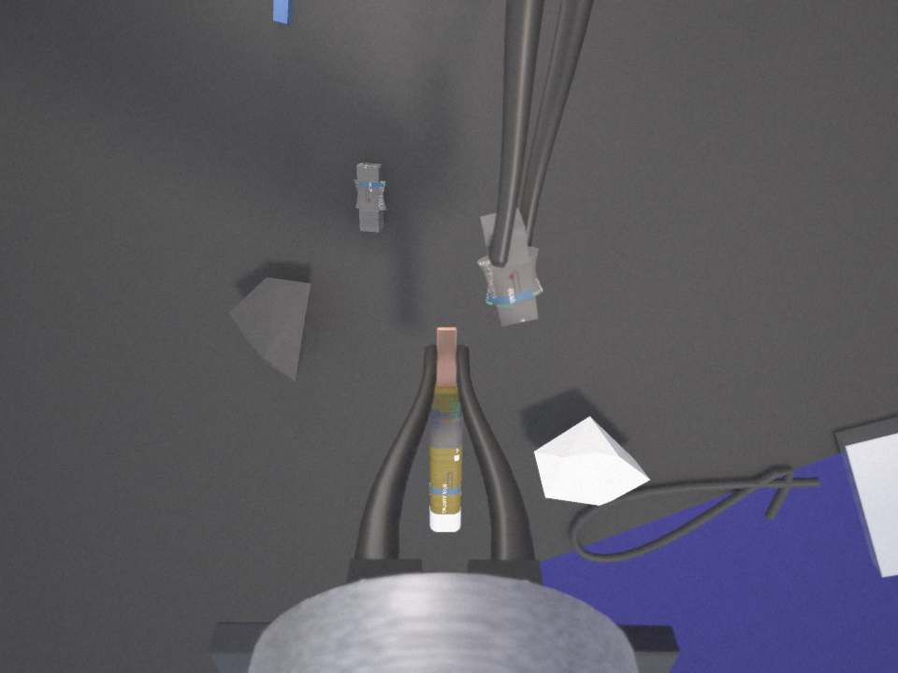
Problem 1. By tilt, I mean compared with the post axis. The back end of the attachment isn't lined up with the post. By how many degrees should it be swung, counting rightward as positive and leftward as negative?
+11°

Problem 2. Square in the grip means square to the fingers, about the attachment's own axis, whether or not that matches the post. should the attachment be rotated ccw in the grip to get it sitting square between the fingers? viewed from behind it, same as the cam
no

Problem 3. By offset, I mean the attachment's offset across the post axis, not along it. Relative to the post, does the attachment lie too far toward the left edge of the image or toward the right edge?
It lies too far toward the right edge.

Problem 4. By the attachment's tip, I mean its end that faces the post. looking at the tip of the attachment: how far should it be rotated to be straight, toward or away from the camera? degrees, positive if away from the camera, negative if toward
-15°

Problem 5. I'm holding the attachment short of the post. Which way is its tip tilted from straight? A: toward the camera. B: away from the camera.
B

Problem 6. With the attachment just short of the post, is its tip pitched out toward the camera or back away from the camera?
Back away from the camera
